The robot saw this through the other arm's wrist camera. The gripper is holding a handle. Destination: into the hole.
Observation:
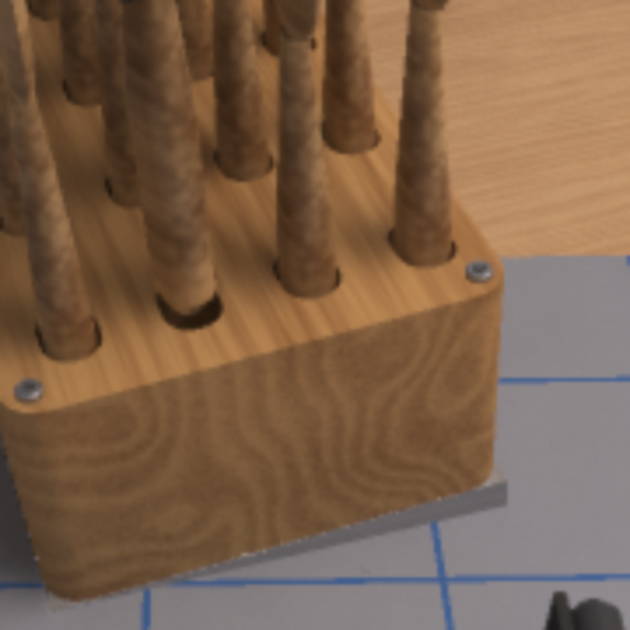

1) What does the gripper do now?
Twist the handle 17.9° clockwise, as seen from its back end. Then push it straight in.
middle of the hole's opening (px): (189, 303)
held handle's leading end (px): (185, 301)
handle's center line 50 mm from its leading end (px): (156, 68)
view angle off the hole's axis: 49.8°
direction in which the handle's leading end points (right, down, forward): [0.07, 0.71, 0.70]
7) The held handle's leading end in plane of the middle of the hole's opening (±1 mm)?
yes
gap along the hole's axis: 0.2 mm
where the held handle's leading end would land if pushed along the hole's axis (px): (185, 302)
